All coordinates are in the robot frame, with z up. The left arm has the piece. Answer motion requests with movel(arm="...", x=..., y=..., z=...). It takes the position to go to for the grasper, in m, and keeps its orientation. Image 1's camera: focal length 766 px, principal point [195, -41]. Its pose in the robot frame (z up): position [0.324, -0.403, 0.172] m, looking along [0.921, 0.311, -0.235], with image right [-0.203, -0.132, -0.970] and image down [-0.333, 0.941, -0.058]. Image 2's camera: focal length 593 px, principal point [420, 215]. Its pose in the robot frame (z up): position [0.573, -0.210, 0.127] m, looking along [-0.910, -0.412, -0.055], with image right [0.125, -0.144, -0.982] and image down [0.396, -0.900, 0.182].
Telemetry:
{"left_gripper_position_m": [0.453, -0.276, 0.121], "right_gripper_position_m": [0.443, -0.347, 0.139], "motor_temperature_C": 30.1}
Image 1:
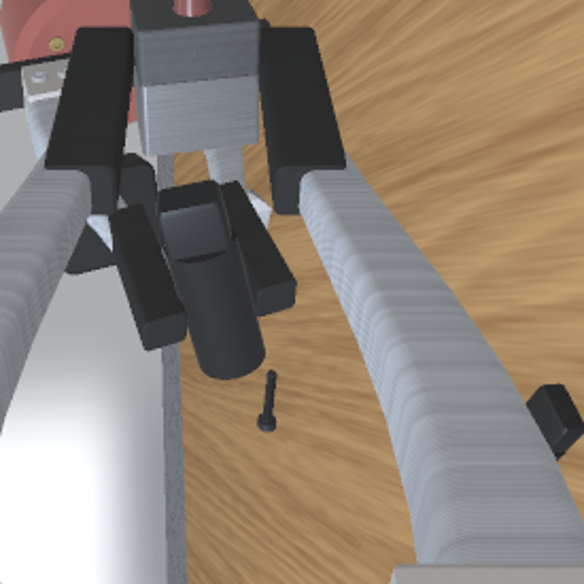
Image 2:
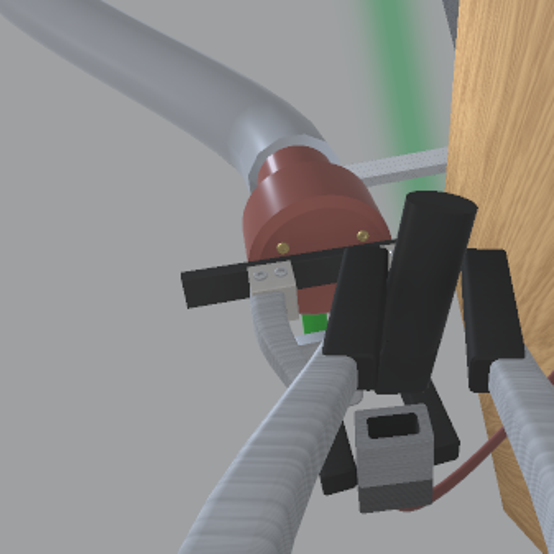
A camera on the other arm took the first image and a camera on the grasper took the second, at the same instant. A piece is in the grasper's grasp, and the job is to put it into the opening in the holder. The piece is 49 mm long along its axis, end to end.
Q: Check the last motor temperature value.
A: 30.1 C

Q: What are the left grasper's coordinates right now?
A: [0.453, -0.276, 0.121]

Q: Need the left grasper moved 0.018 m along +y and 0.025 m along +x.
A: movel(arm="left", x=0.478, y=-0.258, z=0.121)
